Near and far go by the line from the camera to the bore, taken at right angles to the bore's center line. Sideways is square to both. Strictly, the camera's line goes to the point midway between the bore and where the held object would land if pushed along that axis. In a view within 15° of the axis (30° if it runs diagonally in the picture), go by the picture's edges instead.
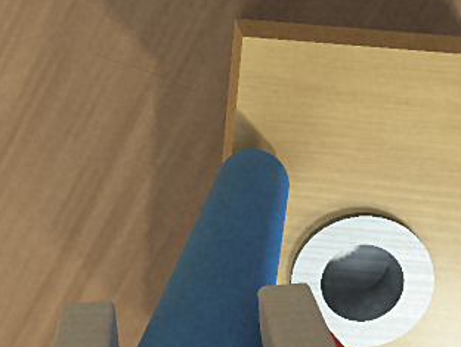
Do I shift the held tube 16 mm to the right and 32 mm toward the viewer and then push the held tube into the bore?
Not yet. That move goes the wrong way. Tilt the held tube's rear end 8.1° to the right and 3.6° away from the viewer, pivoting on its tip. Move the held tube 16 mm to the right and 32 mm away from the viewer. Then slide it straight in.
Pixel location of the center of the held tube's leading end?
(252, 183)
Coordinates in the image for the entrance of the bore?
(362, 283)
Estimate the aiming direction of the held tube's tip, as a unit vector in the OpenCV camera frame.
[0.17, -0.21, 0.96]
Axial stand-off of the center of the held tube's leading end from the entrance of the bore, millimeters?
1 mm
